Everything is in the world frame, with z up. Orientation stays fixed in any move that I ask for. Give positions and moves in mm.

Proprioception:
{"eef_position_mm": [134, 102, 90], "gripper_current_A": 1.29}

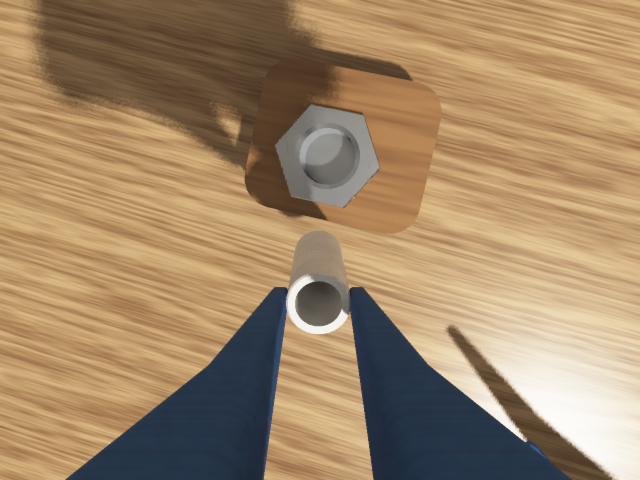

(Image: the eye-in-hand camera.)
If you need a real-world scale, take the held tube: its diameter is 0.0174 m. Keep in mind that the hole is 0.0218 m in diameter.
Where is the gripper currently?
[134, 102, 90]
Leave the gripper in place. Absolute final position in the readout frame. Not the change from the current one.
[134, 102, 90]
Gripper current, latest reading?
1.29 A
